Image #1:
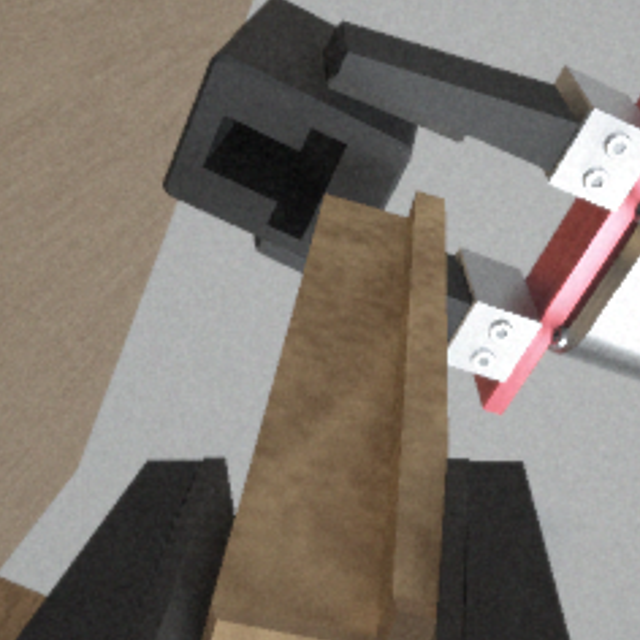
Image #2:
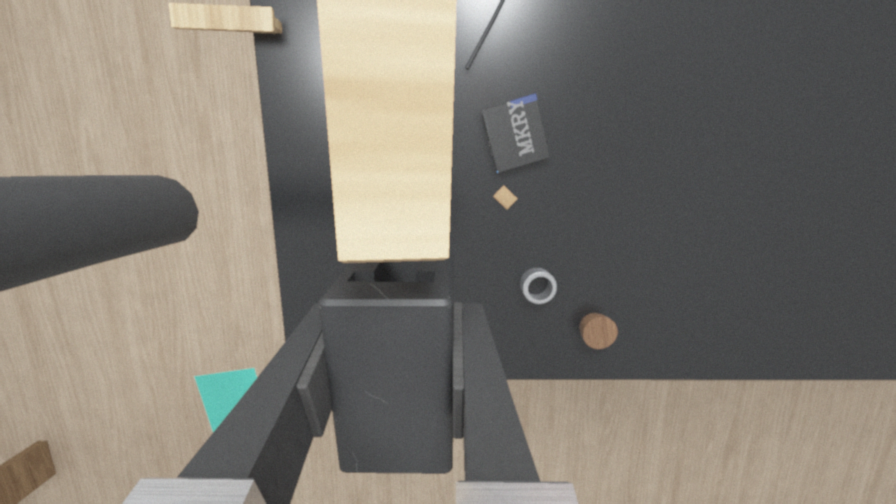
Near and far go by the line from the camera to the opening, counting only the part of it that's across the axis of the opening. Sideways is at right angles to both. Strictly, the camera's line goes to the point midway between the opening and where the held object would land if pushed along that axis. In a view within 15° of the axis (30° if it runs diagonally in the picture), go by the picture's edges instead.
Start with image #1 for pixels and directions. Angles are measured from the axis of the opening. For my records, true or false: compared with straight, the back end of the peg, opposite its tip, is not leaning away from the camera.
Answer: True
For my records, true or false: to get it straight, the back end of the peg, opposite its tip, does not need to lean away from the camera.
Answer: False
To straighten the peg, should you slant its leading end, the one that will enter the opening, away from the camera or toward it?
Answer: toward
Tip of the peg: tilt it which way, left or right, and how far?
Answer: 2° to the right
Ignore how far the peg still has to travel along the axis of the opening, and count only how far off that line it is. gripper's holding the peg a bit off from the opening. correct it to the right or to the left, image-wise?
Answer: to the left
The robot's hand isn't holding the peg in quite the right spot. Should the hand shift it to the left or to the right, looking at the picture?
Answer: It should shift it to the left.
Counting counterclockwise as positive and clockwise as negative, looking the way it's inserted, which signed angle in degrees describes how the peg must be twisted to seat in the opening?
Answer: -10°
